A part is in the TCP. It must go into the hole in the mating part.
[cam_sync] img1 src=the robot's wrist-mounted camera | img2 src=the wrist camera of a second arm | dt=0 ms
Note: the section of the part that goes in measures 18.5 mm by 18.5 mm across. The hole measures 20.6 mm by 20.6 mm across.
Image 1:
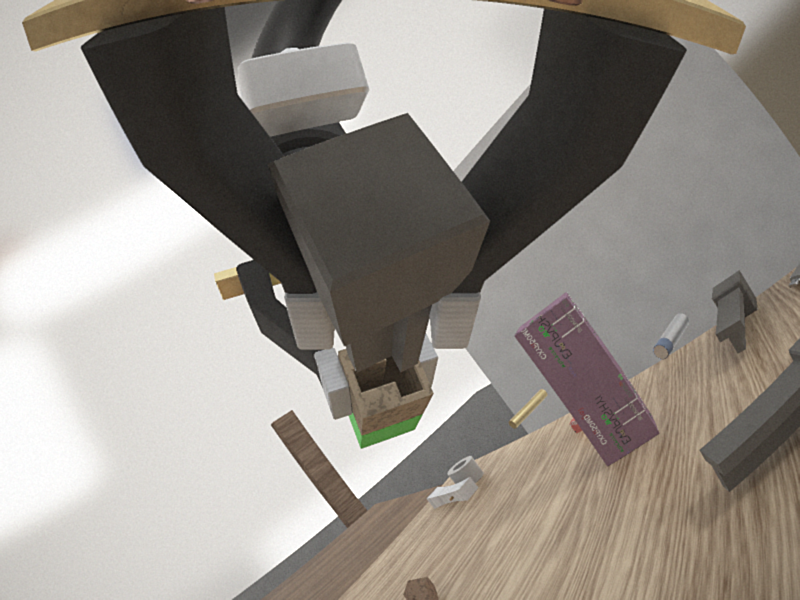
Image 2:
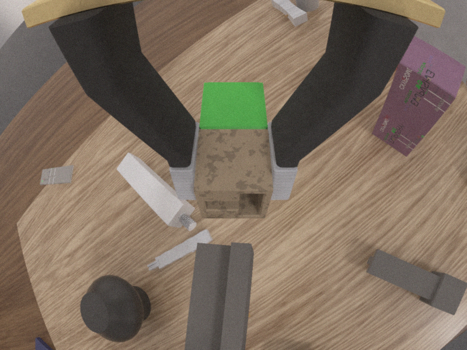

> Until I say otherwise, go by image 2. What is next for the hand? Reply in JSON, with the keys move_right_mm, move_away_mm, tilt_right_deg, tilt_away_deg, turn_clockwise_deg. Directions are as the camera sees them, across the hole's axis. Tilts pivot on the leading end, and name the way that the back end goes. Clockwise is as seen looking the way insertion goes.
{"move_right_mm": 2.7, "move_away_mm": 1.9, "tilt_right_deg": 5, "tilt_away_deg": -5, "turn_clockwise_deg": 7}
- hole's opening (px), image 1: [385, 372]
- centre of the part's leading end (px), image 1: [378, 351]
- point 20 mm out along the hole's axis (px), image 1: [389, 349]
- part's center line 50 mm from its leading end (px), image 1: [376, 282]
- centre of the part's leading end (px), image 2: [225, 246]
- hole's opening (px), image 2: [233, 206]
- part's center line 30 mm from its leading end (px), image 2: [216, 333]
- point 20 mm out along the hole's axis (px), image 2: [233, 259]
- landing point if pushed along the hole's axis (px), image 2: [226, 204]
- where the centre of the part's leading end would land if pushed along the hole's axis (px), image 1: [376, 369]
